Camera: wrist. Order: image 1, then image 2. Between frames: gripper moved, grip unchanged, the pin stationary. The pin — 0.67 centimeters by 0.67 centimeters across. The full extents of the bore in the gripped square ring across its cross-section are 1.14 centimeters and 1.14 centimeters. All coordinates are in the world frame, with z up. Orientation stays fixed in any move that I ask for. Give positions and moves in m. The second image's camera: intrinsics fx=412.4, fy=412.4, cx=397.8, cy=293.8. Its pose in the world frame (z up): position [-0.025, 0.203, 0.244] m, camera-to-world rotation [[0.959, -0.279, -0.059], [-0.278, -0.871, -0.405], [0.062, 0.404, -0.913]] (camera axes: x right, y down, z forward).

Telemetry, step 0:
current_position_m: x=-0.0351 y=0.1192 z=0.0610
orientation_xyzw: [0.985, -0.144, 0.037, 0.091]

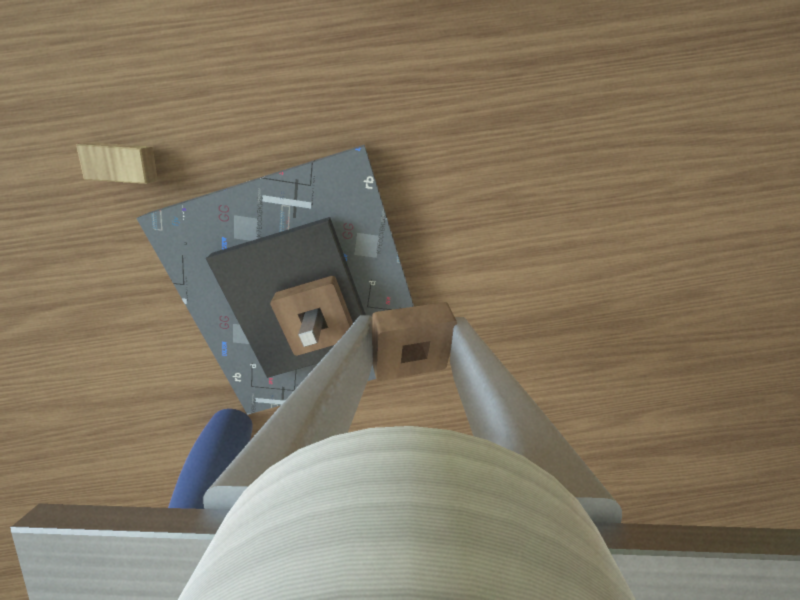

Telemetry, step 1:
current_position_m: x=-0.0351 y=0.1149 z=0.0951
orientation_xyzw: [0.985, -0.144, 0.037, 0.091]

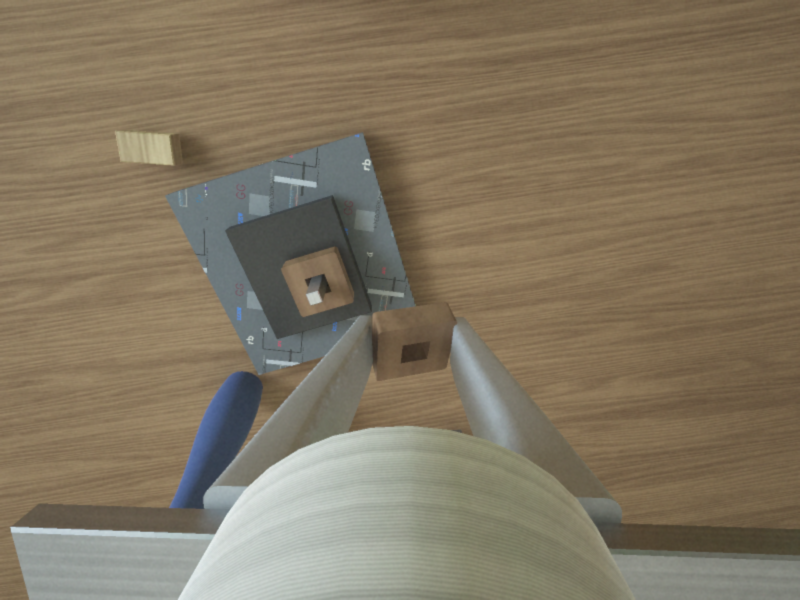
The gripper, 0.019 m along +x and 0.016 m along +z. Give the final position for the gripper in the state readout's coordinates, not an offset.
x=-0.0161 y=0.1149 z=0.1111
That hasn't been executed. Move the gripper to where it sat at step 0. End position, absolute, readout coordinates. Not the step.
x=-0.0351 y=0.1192 z=0.0610
